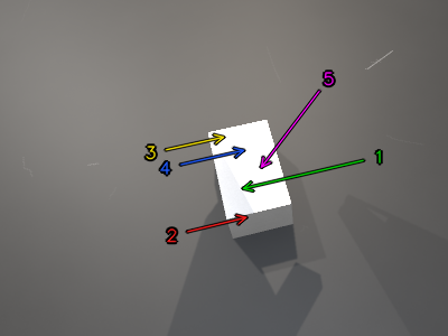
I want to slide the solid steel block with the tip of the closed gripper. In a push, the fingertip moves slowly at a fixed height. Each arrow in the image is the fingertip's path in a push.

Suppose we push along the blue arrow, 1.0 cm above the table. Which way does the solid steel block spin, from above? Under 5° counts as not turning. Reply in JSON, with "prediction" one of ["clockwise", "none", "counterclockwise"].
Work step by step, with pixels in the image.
The push goes from (180, 164) to (243, 150).
In the image, it goes mostly right.
The center of mass is at (250, 177).
The push's line passes above the center of mass.
Pushing right, above the center of mass, turns it clockwise.
Answer: {"prediction": "clockwise"}
